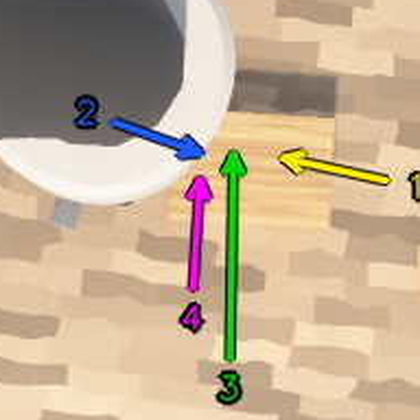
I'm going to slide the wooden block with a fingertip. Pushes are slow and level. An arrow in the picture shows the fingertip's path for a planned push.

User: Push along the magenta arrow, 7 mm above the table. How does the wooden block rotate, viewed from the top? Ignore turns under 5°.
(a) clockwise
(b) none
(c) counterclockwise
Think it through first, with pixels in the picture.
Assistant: The push goes from (192, 288) to (200, 179).
In the picture, it goes mostly up.
The center of mass is at (249, 170).
The push's line passes left of the center of mass.
Pushing up, left of the center of mass, turns it clockwise.
Answer: a
